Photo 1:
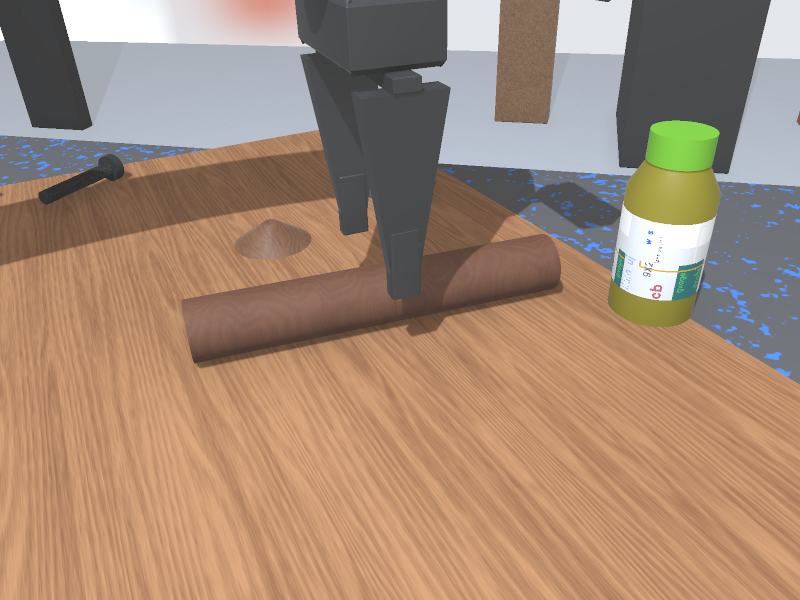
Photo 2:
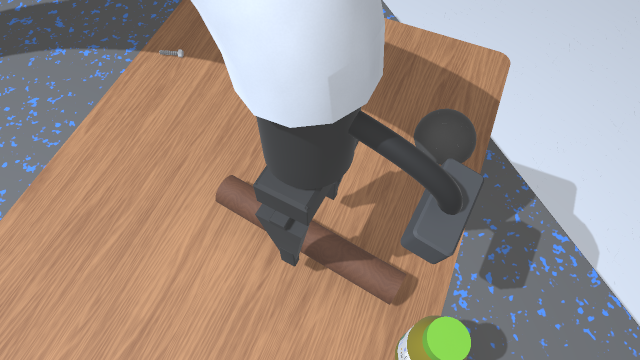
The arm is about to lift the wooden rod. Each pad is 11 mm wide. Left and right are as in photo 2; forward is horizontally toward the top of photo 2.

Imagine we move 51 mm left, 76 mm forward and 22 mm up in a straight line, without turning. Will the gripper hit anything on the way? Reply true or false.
false
